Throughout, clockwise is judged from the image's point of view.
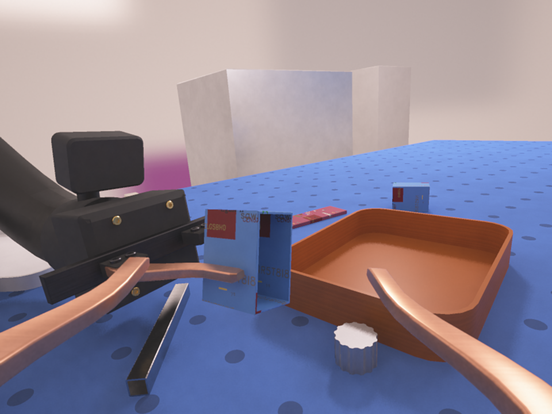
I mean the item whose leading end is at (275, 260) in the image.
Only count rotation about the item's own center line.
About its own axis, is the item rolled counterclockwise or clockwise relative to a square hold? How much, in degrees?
17° clockwise

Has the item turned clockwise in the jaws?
yes

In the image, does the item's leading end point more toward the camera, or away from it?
toward
